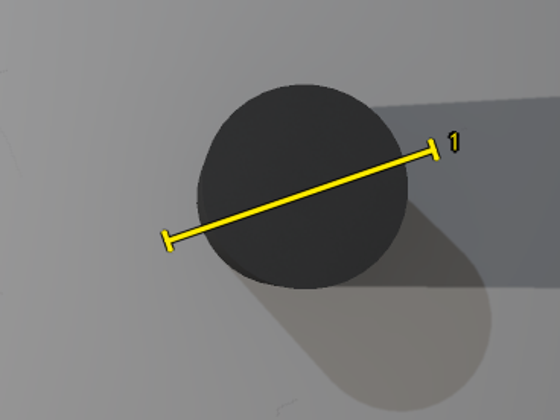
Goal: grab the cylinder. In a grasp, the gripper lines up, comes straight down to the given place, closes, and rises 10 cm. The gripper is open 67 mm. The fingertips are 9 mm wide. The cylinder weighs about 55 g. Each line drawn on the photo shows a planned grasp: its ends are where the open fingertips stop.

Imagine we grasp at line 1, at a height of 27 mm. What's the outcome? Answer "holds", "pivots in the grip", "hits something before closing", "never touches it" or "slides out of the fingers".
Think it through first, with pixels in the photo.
Open fingertips: [167, 241] and [433, 149]
Way in: clear.
The fingers overlap it by 8 mm from their tips.
Width at the pads: 46 mm
Once gripped, the pads press on it head-on.
Weight: about 55 g
Center of mass: [293, 192], 2 mm horizontally from the middle of where it's gripped
The pads can hold that.
Answer: holds
